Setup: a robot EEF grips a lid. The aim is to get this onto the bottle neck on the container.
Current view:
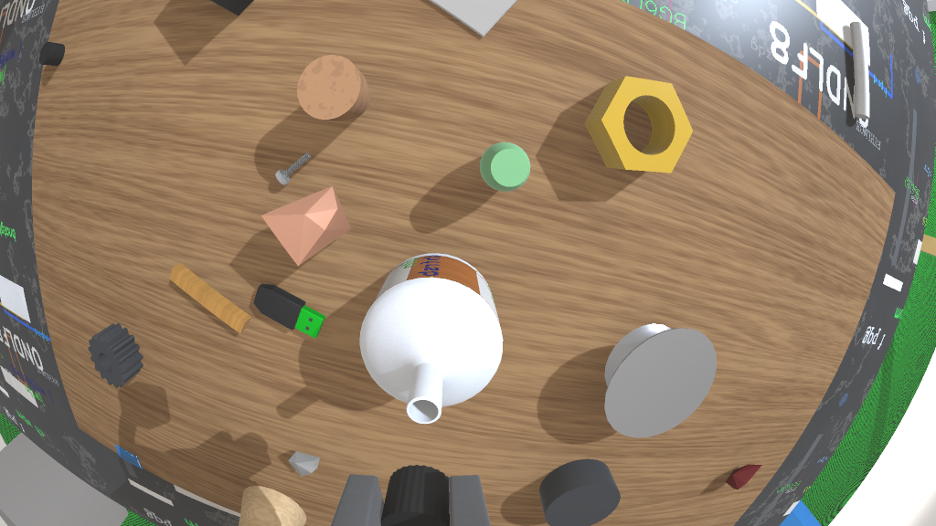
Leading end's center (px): (420, 485)
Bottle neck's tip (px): (423, 411)
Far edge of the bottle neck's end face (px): (422, 424)
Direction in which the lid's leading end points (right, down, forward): [0.01, -0.27, 0.96]
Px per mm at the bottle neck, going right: 3.5
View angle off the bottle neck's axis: 39°
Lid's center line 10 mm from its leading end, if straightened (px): (418, 516)
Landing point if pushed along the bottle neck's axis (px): (425, 430)

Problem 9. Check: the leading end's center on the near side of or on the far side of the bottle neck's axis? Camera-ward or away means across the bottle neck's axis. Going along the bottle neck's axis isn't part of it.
Far side

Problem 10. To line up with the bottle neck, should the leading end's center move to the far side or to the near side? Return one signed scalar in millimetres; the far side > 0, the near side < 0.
-7.6

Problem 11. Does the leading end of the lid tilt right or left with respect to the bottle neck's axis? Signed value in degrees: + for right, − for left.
2
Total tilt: 2°
